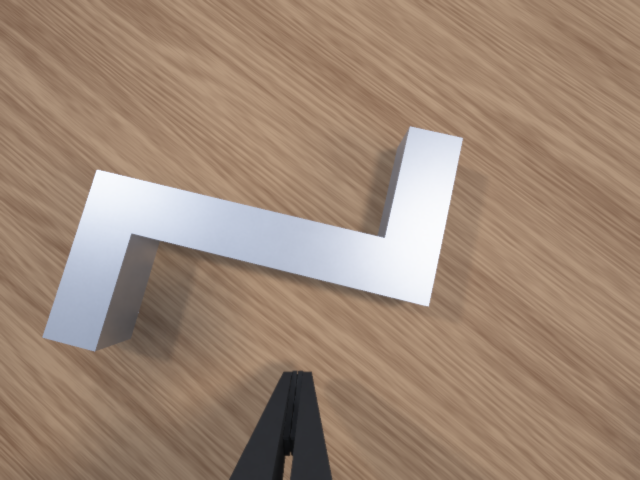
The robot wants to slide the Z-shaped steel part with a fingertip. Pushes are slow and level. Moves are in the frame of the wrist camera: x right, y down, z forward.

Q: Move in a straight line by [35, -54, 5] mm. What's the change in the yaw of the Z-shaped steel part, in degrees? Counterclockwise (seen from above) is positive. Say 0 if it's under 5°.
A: 17
